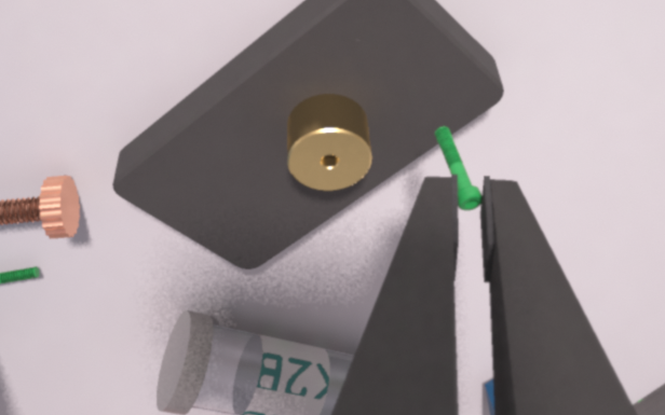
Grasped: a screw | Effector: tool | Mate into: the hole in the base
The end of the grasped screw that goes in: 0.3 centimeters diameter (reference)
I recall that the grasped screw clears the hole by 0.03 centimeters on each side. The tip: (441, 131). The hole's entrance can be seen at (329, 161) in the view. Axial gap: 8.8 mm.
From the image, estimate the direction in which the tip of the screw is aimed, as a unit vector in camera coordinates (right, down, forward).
[-0.28, -0.72, 0.63]
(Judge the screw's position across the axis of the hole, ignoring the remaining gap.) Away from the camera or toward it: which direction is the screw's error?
Toward the camera.
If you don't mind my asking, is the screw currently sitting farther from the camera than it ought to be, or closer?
closer
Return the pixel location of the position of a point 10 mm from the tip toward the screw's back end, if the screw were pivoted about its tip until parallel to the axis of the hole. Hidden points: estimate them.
(449, 167)
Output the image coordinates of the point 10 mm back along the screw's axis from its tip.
(458, 171)
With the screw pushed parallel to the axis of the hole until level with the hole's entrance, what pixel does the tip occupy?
(435, 102)
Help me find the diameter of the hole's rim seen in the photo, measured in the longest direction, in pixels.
17
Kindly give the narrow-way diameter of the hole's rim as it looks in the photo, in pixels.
12
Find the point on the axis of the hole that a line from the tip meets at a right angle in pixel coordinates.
(331, 191)
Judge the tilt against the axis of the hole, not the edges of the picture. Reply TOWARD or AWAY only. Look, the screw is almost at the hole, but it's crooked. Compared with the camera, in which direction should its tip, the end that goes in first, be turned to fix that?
AWAY
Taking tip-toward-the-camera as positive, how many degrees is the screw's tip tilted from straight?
9.2 degrees
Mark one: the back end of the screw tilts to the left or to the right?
right
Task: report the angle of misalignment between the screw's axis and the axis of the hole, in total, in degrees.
12.9
